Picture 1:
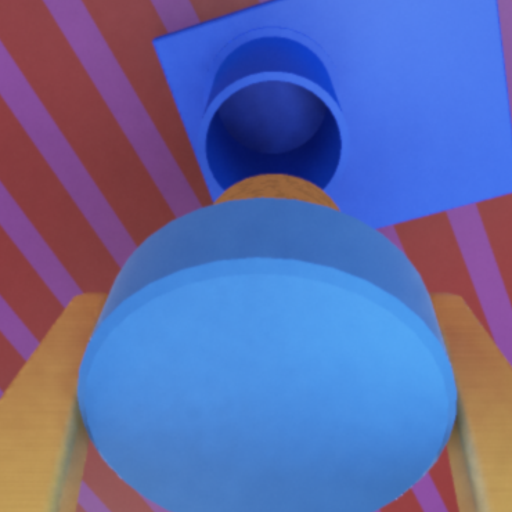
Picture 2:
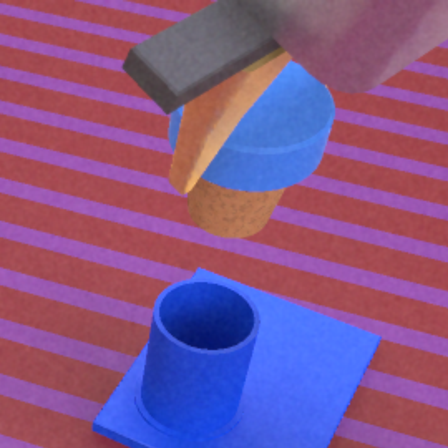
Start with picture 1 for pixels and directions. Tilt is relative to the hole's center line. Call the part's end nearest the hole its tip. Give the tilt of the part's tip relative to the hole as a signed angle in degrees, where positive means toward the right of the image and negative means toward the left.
+2°

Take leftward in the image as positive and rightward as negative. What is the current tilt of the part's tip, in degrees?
-2°

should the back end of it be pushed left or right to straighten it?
right

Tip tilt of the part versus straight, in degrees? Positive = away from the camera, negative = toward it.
-3°

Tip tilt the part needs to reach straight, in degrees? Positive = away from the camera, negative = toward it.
+3°
